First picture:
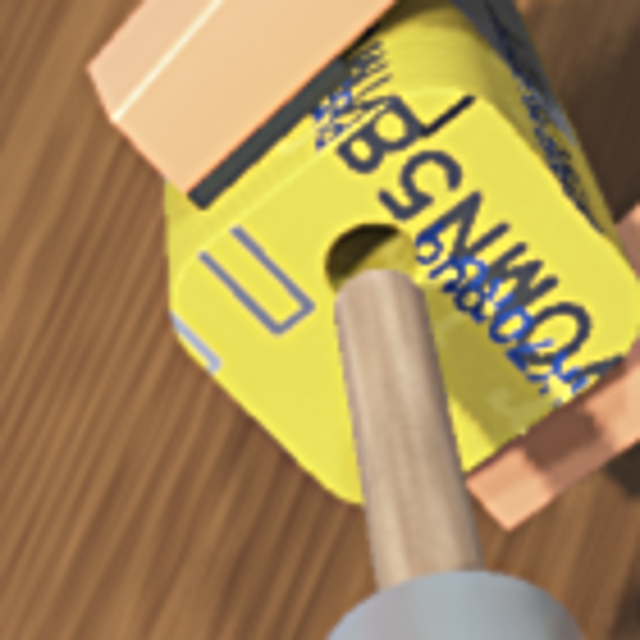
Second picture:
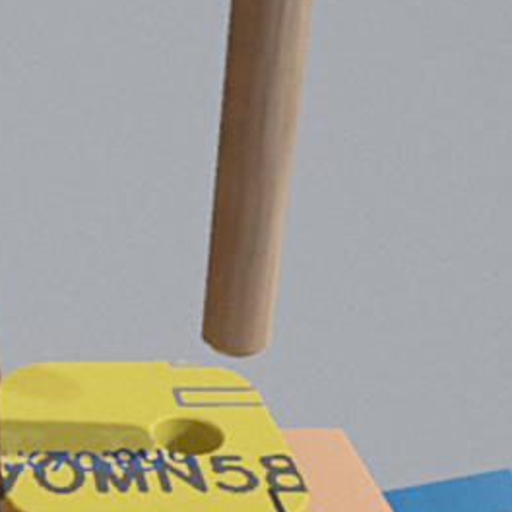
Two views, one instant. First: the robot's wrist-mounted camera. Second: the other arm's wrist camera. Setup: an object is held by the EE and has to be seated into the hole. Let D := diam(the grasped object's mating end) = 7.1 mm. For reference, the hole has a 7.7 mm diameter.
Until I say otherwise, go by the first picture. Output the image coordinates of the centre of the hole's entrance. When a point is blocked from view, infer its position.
(372, 267)

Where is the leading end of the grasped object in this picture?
(378, 301)

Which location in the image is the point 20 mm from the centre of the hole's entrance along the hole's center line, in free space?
(400, 394)

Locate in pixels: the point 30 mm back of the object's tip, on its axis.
(424, 542)

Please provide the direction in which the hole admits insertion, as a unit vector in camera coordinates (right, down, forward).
[-0.03, -0.58, 0.81]

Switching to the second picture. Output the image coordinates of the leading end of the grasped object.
(234, 346)

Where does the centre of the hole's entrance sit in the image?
(187, 433)

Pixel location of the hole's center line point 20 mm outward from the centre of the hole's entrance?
(208, 273)

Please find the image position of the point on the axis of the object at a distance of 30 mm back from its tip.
(265, 56)

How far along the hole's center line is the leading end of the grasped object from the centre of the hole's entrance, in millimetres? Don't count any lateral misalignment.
12.2 mm

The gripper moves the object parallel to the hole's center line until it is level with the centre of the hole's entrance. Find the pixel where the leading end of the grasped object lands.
(219, 441)

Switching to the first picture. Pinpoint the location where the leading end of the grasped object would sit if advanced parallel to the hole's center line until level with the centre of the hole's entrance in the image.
(362, 228)

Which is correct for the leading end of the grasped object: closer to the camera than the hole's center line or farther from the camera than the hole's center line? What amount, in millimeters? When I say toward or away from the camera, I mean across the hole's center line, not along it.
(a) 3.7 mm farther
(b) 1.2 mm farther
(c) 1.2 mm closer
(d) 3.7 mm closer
d

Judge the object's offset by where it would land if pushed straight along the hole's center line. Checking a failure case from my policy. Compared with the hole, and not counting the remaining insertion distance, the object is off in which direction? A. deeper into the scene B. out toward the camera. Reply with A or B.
B

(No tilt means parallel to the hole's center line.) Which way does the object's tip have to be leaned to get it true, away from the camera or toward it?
Away

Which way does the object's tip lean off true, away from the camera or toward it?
Toward

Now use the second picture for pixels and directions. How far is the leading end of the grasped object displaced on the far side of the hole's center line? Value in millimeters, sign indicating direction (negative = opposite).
-0.5
